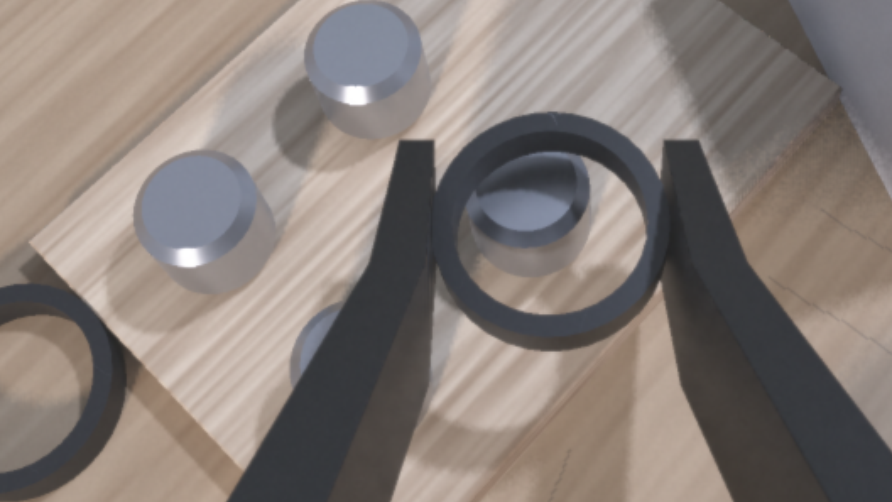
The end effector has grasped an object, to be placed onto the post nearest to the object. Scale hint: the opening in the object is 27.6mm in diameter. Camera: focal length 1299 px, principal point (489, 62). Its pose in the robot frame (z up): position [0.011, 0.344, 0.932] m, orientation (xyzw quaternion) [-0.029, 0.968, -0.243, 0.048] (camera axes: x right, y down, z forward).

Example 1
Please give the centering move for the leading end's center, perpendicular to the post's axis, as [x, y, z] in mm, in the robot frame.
[4.7, -10.4, 0.0]
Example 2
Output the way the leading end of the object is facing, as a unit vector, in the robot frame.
[0.00, 0.00, -1.00]
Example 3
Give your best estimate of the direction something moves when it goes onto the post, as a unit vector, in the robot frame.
[0.00, 0.00, -1.00]
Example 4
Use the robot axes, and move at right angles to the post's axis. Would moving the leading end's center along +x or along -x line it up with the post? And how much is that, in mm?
+x, 4.7 mm
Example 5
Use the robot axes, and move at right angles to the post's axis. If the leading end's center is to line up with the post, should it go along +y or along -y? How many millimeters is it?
-y, 10.4 mm
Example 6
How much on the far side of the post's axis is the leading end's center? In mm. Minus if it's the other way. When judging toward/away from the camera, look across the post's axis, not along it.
-11.1
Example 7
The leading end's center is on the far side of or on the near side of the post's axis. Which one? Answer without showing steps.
Near side
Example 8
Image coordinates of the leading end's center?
(551, 238)
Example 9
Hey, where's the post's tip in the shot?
(525, 182)
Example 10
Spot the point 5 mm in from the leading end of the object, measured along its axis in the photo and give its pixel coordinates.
(549, 225)
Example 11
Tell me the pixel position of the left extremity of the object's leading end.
(436, 252)
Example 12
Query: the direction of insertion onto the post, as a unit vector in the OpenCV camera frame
[0.08, 0.47, 0.88]
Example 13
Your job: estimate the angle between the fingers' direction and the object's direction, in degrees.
56 deg
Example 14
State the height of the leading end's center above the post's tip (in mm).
4.3 mm
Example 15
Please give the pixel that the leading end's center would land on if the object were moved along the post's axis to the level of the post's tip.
(552, 248)
